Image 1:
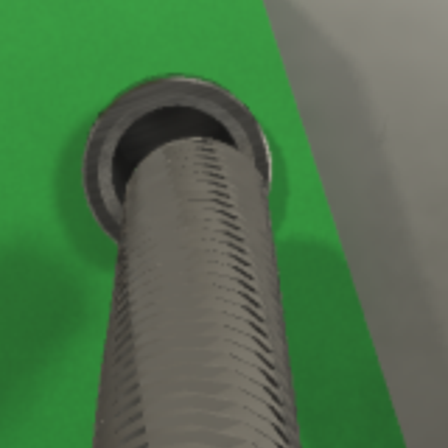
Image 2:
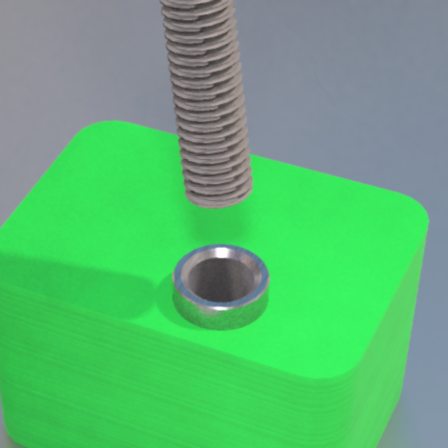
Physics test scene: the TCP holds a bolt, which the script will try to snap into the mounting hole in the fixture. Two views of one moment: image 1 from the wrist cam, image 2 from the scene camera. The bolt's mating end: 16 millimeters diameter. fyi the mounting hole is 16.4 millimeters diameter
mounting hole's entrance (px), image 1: [177, 172]
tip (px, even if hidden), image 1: [196, 204]
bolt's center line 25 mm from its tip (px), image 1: [196, 293]
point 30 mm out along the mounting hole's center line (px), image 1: [184, 208]
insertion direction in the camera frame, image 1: [-0.04, -0.14, 0.99]
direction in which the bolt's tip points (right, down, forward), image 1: [0.00, -0.33, 0.94]
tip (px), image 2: [219, 192]
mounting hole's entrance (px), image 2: [221, 274]
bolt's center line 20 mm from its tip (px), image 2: [210, 114]
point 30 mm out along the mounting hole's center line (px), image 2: [223, 178]
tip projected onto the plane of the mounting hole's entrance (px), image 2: [217, 277]
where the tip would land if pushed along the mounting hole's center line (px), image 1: [187, 172]
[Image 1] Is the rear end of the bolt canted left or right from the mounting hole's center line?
left
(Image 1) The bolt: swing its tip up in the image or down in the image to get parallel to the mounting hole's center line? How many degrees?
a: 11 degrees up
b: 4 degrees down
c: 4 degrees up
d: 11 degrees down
d
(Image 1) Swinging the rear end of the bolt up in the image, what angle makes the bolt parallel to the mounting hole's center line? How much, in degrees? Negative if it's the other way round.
11
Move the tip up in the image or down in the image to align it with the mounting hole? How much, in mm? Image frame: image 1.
0.0 mm
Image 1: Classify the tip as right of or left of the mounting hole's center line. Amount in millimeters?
1.3 mm right
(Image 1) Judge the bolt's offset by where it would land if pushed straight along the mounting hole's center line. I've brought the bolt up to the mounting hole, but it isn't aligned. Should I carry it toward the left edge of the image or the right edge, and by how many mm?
The left edge, 1.3 mm
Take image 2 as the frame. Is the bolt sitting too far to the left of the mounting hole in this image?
Yes
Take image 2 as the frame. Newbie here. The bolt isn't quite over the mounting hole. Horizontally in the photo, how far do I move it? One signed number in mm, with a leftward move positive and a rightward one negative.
-0.9 mm
